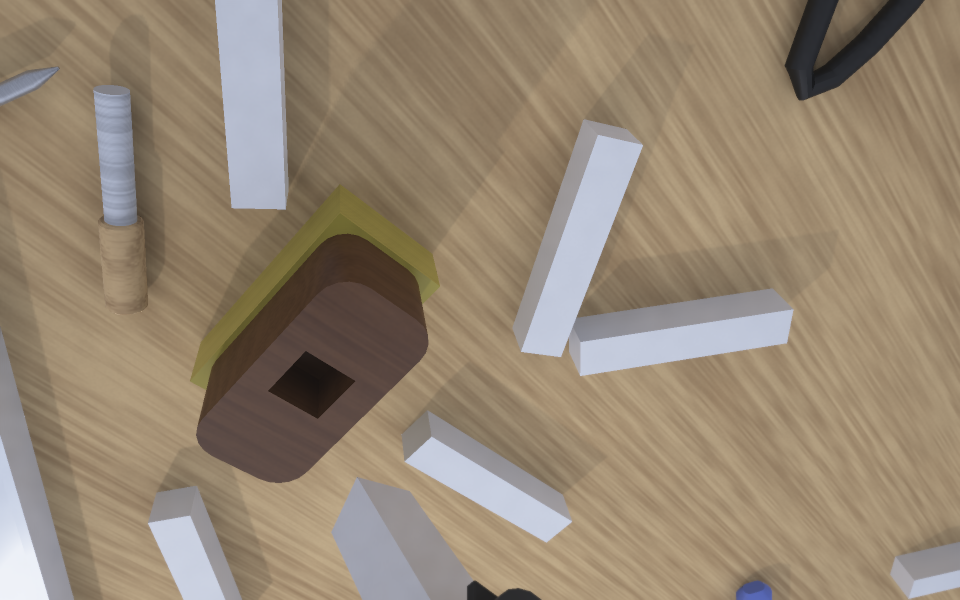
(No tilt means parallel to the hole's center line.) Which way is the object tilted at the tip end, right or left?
Left
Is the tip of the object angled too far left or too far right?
Too far left
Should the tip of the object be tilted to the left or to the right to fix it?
The tip should be tilted to the right.
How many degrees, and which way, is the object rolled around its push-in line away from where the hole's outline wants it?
11° counterclockwise.
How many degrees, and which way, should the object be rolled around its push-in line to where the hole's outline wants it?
11° clockwise.
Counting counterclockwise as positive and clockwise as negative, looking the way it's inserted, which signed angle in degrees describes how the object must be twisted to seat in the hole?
-11°
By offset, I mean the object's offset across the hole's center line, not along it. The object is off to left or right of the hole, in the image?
Right
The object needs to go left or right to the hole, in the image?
Left
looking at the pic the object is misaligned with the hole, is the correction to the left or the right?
to the left
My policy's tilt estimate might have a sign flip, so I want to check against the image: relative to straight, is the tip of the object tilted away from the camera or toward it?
The tip is tilted away from the camera.
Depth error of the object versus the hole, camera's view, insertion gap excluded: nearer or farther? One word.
farther
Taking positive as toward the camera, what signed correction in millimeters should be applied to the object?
+8.2 mm
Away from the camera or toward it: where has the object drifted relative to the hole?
Away from it
